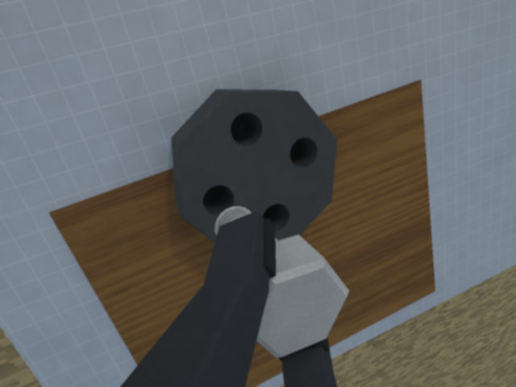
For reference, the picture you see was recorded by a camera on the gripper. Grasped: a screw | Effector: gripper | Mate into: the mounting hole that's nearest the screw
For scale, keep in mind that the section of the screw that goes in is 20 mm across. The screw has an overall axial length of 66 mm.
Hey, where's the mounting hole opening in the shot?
(218, 200)
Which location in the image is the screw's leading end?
(234, 224)
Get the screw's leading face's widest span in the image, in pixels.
39
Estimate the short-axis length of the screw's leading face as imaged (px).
33
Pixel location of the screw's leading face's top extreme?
(234, 207)
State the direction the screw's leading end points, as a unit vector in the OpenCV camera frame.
[-0.37, -0.32, 0.87]
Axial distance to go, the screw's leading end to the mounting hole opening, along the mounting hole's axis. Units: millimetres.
58.6 mm
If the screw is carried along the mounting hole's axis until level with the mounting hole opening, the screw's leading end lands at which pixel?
(209, 188)
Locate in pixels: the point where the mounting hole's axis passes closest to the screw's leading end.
(246, 239)
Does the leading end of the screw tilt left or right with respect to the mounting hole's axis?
left
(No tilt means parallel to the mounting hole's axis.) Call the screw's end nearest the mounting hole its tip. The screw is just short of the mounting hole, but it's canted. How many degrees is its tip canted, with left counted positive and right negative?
+2.4°
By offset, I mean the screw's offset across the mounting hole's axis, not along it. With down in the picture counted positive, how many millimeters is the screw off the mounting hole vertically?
-8.4 mm
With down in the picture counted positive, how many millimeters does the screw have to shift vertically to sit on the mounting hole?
8.4 mm
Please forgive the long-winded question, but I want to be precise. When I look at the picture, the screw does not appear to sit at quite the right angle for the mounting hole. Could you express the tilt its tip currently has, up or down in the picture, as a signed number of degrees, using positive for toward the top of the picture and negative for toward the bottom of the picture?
+1.5°
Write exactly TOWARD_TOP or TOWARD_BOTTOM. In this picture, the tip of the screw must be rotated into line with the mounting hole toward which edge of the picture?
TOWARD_BOTTOM
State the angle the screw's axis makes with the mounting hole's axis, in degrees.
2.8
